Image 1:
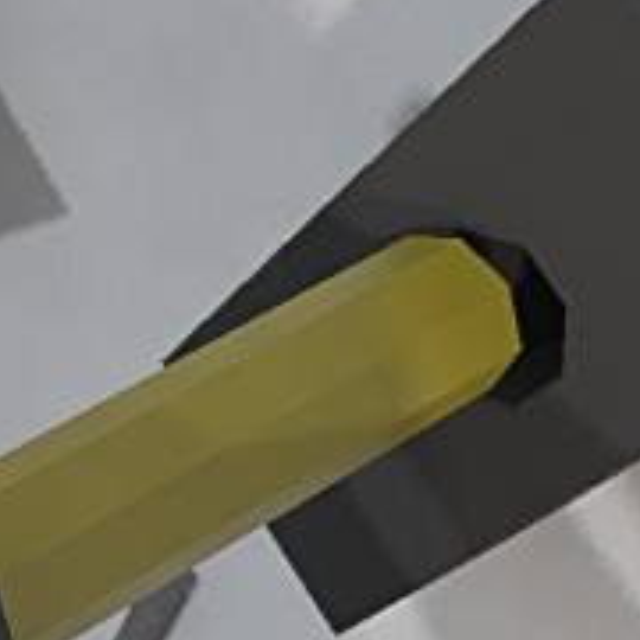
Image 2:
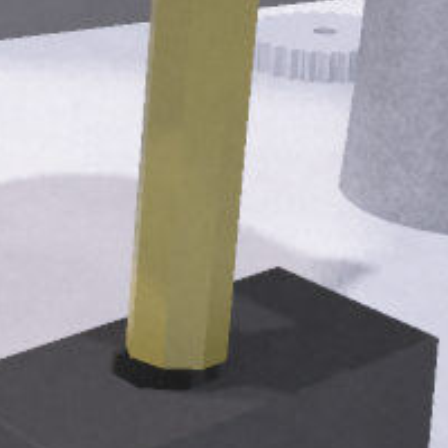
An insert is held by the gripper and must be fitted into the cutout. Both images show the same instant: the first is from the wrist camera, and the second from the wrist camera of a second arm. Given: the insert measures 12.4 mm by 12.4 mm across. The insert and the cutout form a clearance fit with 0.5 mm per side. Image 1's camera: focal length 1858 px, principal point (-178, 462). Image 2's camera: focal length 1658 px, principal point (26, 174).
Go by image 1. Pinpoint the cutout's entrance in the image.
(485, 321)
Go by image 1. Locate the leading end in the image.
(449, 312)
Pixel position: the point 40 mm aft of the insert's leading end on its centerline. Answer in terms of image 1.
(57, 536)
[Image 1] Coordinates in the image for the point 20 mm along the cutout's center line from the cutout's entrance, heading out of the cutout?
(312, 403)
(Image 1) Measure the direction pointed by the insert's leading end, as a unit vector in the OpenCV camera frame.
[0.81, -0.42, 0.40]
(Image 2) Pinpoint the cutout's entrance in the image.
(165, 364)
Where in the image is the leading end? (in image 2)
(175, 351)
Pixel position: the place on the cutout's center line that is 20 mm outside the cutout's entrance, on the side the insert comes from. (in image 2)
(169, 222)
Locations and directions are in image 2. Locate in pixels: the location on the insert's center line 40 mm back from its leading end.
(200, 46)
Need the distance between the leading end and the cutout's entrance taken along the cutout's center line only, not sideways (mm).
3 mm
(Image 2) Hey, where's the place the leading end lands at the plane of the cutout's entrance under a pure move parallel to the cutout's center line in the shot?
(175, 369)
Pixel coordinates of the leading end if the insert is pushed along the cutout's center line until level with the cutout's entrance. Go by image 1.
(471, 302)
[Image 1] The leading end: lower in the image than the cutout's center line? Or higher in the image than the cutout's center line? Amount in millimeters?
higher, 2 mm
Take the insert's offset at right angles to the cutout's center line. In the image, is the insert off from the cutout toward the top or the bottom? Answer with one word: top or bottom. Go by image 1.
top
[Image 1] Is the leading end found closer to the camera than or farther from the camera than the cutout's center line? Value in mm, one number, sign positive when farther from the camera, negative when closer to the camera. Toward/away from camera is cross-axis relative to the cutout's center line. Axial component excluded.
0
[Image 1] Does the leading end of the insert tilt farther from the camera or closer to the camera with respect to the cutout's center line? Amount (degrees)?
closer, 5.8°
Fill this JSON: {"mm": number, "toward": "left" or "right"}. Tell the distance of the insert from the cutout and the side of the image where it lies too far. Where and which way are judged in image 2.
{"mm": 1, "toward": "right"}
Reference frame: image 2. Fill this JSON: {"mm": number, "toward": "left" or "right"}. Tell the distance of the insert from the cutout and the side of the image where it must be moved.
{"mm": 1, "toward": "left"}
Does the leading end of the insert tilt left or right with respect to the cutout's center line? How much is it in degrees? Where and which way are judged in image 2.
left, 2.9°
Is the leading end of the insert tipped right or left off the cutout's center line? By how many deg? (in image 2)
left, 2.9°
